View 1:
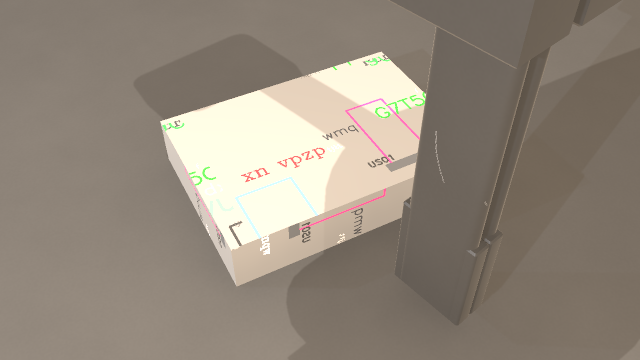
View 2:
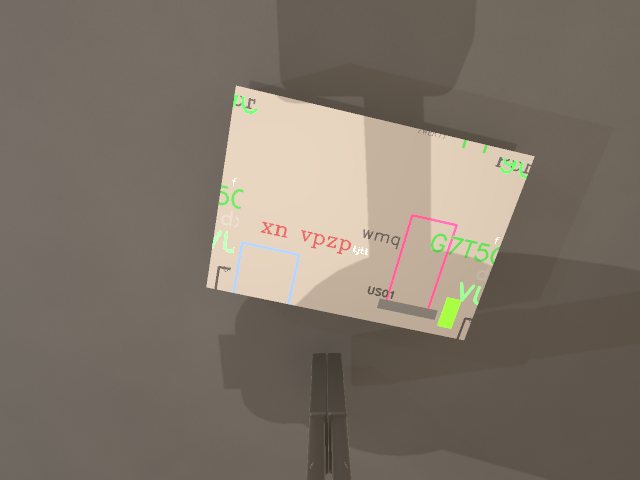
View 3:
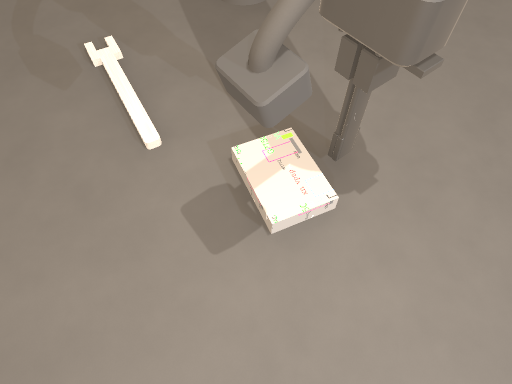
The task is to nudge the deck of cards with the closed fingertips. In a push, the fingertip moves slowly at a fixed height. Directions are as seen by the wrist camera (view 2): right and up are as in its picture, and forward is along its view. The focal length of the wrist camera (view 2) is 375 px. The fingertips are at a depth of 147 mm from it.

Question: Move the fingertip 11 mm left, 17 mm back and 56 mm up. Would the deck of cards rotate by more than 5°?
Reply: Yes.
